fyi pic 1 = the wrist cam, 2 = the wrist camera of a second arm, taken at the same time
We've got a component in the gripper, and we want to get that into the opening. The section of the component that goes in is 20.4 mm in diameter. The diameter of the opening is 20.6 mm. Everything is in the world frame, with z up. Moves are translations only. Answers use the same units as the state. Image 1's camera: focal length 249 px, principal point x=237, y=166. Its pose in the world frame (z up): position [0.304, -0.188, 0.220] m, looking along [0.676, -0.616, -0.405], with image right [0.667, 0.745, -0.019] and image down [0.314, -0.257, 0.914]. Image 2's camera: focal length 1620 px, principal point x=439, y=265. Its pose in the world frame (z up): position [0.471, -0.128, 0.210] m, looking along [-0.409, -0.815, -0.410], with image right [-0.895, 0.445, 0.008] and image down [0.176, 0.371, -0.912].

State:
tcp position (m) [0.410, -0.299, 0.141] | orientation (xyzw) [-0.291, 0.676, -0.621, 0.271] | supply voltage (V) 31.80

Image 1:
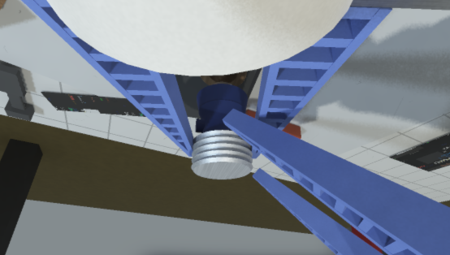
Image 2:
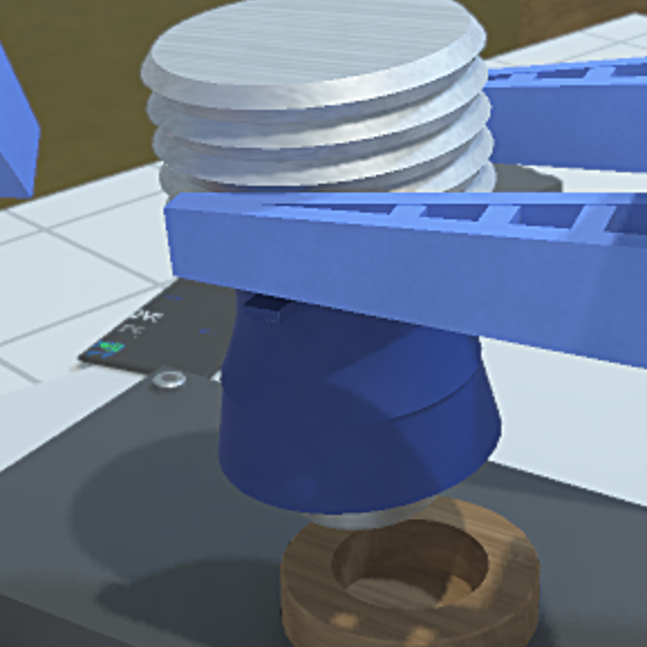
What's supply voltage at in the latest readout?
31.80 V
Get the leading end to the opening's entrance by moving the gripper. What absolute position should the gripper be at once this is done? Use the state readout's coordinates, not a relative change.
[0.406, -0.295, 0.131]
